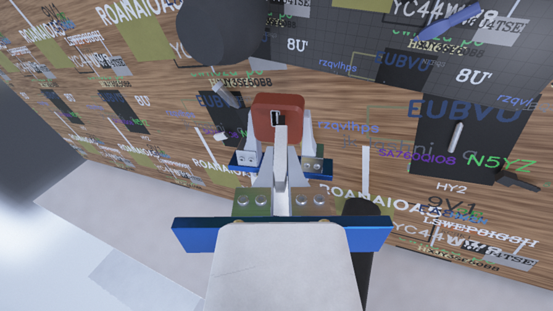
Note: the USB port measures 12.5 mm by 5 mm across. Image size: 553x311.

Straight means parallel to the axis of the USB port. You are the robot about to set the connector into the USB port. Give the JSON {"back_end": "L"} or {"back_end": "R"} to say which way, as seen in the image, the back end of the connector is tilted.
{"back_end": "R"}

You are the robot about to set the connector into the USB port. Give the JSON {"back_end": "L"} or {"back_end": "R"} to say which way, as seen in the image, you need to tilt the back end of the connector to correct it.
{"back_end": "L"}

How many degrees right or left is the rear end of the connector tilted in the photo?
8° right.

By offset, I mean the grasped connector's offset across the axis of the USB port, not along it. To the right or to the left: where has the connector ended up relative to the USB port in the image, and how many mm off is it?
To the right, 5 mm
